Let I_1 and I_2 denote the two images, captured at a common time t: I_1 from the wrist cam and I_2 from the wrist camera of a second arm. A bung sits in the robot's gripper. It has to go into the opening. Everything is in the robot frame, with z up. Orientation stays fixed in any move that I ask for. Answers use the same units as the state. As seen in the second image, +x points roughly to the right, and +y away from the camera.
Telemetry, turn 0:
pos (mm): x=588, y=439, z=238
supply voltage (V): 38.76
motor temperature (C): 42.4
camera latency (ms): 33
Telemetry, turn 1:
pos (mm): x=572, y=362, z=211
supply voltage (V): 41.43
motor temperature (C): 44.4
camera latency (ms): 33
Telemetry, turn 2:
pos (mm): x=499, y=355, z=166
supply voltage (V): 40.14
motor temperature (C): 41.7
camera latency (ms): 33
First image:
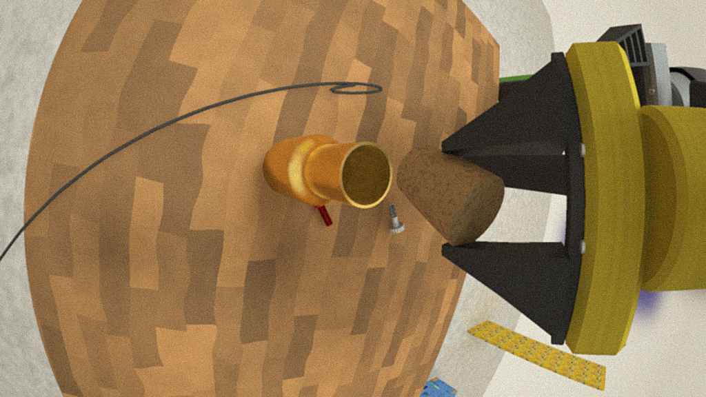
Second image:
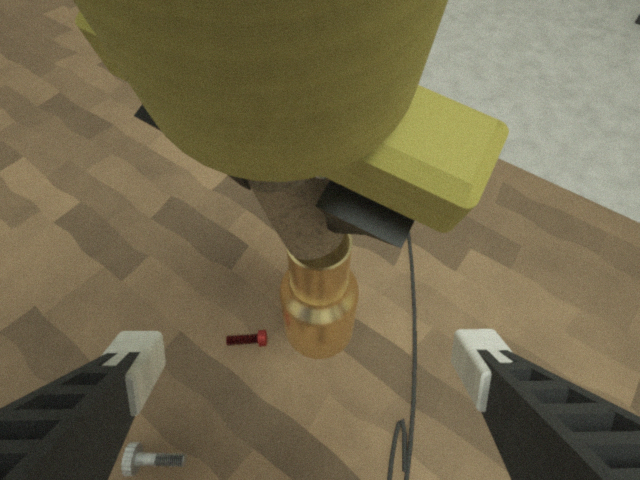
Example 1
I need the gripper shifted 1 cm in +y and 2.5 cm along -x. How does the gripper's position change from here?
x=-25, y=10, z=0

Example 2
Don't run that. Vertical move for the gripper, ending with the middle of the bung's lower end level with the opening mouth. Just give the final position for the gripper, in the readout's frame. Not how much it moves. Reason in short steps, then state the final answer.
Now at x=499, y=355, z=166
Move by x=0, y=0, z=-25
x: 499 + 0 = 499
y: 355 + 0 = 355
z: 166 - 25 = 141
Answer: x=499, y=355, z=141

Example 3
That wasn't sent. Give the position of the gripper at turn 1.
x=572, y=362, z=211
